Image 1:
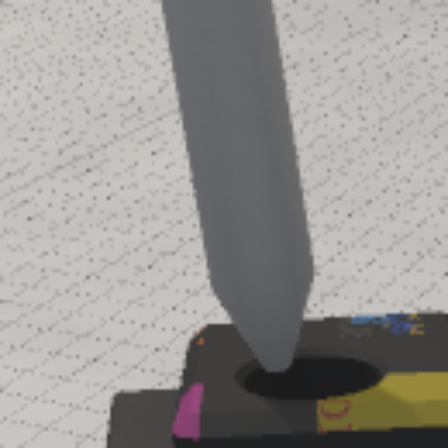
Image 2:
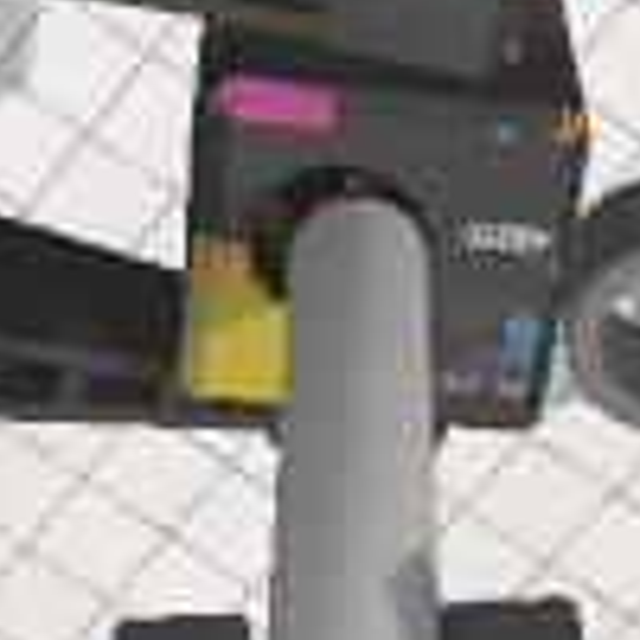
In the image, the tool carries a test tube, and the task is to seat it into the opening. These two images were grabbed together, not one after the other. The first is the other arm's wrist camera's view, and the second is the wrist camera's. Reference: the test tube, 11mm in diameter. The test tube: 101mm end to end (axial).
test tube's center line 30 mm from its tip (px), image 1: [232, 92]
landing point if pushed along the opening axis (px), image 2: [358, 213]
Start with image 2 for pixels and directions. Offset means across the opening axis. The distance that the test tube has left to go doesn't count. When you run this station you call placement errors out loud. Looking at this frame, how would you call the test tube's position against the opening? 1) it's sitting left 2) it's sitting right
2
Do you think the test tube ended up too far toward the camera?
Yes
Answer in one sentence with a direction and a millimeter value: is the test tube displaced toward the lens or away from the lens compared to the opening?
It is displaced 3.3 mm toward the lens.
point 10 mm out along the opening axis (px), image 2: [338, 307]
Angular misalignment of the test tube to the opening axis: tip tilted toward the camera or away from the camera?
away
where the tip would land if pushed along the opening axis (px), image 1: [277, 369]
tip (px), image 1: [277, 366]
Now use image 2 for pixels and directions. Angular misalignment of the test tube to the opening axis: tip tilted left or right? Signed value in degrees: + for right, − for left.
1
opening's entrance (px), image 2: [335, 249]
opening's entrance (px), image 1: [312, 372]
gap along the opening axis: 0.3 mm
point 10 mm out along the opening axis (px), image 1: [306, 280]
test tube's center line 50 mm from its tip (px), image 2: [355, 485]
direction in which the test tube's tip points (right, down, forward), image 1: [0.15, 0.95, 0.26]
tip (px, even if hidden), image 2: [358, 215]
